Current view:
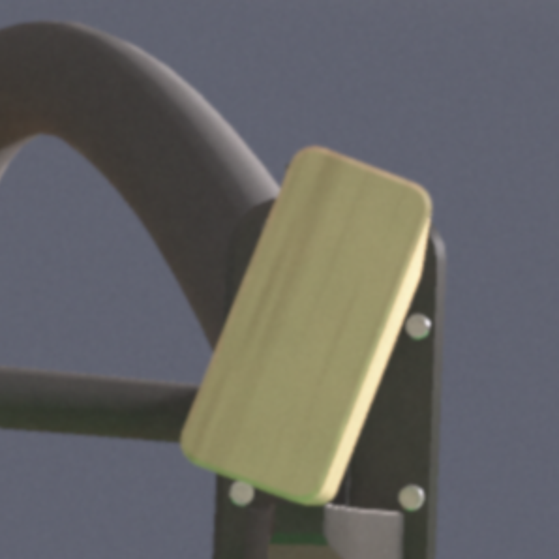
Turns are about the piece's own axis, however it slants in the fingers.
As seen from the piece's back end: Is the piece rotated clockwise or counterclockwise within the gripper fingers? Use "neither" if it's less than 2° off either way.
counterclockwise
